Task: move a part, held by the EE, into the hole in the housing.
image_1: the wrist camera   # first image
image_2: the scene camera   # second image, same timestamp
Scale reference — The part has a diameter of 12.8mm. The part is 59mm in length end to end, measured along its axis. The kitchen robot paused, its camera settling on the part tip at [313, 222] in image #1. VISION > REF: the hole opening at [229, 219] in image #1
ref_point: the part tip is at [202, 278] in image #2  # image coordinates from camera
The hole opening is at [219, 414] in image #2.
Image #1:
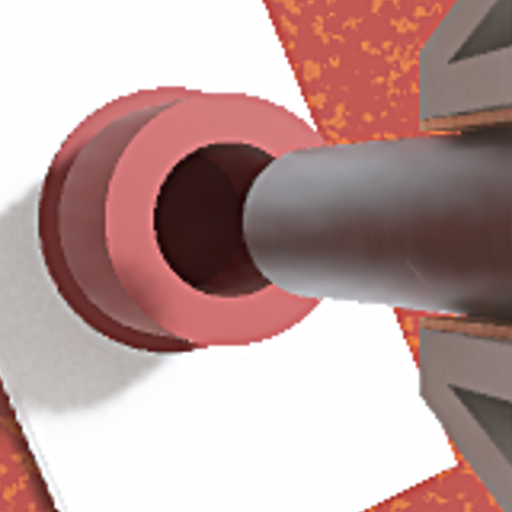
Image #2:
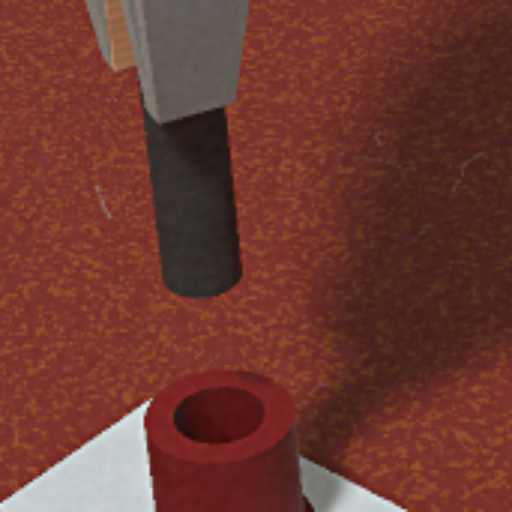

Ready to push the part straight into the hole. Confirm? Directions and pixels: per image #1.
Yes. It's lined up and straight, so slide it straight in.
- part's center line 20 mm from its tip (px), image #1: [392, 223]
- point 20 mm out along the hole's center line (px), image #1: [289, 219]
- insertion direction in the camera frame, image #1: [-0.21, 0.00, 0.98]
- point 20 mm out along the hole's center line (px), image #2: [207, 313]
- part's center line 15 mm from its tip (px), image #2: [193, 197]
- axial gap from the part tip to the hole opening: 26.7 mm
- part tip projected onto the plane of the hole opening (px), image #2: [217, 414]
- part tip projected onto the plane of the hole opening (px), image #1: [230, 222]
